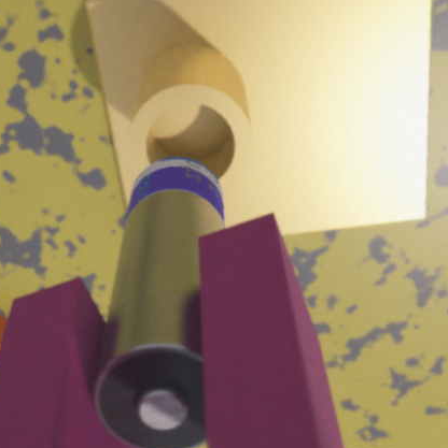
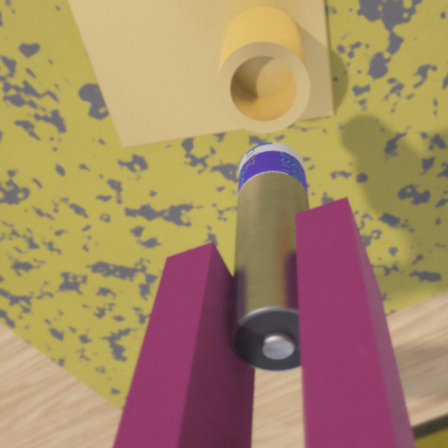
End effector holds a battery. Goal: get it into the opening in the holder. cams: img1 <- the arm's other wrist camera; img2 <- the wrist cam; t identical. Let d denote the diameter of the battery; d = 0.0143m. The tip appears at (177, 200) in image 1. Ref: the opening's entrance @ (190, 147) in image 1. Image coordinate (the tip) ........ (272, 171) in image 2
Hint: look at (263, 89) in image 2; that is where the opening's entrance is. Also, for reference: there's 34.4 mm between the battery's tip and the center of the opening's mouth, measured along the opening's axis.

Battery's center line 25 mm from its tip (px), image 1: (171, 281)
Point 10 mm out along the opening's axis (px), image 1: (189, 166)
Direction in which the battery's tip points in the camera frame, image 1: [0.03, -0.56, 0.83]
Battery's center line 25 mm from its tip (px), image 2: (274, 241)
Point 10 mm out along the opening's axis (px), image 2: (263, 106)
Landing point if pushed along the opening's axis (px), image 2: (270, 104)
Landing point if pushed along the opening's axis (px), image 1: (182, 127)
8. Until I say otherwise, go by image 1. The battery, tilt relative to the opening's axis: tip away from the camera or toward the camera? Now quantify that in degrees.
0°
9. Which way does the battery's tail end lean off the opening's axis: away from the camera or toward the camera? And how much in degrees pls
0°
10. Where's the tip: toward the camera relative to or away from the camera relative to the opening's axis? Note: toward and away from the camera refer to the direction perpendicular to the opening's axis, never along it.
Toward
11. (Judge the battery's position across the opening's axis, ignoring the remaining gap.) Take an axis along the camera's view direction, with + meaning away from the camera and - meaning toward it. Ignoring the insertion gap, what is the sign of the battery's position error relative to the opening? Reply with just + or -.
-
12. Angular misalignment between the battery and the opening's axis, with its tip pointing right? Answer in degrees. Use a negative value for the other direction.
0
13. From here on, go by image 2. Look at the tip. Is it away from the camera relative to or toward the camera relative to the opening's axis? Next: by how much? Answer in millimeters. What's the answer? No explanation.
4.0 mm away
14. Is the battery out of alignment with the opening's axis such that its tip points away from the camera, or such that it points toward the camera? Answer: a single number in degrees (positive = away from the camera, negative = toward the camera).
0
